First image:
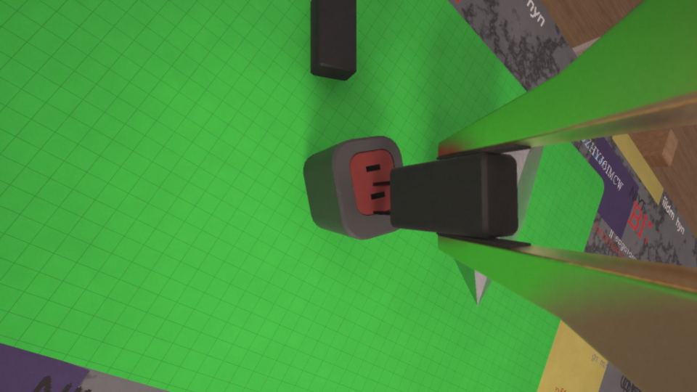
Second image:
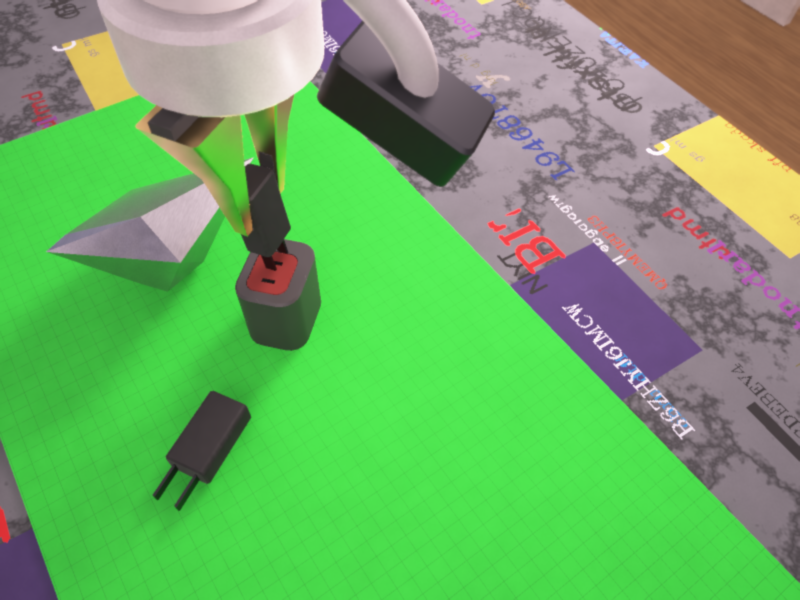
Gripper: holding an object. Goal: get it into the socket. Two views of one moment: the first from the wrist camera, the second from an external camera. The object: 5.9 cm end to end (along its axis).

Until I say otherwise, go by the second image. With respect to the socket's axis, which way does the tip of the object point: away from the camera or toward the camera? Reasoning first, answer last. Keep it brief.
Tip at [277, 260]
50 mm back along its center line: [253, 194]
If it were straight, that would be at [263, 195]
The difference has a component of 3.3 px away from the camera
At about 1.48 px/mm, that's 3.3 / 1.48 = 2.2 mm
Its back end leans asin(2.2 / 50) = 3° that way, so its tip points toward the camera
Final answer: Toward
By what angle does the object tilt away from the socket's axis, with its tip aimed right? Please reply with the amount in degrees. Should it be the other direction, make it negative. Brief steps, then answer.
Tip at [277, 260]
50 mm back along its center line: [253, 194]
If it were straight, that would be at [263, 195]
The difference has a component of 9.3 px left
At about 2.1 px/mm, that's 9.3 / 2.1 = 4.4 mm
Its back end leans asin(4.4 / 50) = 5° that way, so its tip points right
Final answer: 5
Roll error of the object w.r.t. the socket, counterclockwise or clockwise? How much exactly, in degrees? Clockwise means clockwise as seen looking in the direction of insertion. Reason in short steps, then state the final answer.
Across its tip, its midline runs from [270, 270] to [283, 251]
Matched to the socket, that would run from [273, 270] to [281, 250]
So it's rolled about 11° clockwise
Final answer: Clockwise, 11°
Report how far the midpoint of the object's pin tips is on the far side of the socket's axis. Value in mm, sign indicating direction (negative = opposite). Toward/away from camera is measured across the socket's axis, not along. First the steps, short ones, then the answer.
The second image: tip at [277, 260], socket at [272, 271]
The first image: tip at [378, 198], socket at [375, 181]
Let g be the gap along the axis, d the offset away from the second image's camera, and s the offset to the right in the second image
s ≈ 4.1 mm
In the second image it looks 5.4 mm out along the axis: 0.63 g + 0.78 d - 0.01 s = 5.4
In the first image it looks 7.7 mm across the axis (down is positive): 0.82 d + 0.57 s = 7.7
Solving: g = 0.5 mm, d = 6.5 mm
Final answer: 6.5
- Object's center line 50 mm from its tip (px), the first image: [474, 195]
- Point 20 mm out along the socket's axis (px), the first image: [401, 179]
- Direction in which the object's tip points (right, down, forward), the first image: [-0.50, 0.02, 0.86]
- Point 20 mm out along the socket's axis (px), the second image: [266, 248]
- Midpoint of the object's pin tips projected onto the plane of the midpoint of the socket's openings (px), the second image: [277, 261]
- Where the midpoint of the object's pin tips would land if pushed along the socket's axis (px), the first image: [377, 198]
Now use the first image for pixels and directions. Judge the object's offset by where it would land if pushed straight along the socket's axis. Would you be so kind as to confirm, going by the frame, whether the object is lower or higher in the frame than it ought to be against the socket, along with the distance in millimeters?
Lower, 7.6 mm
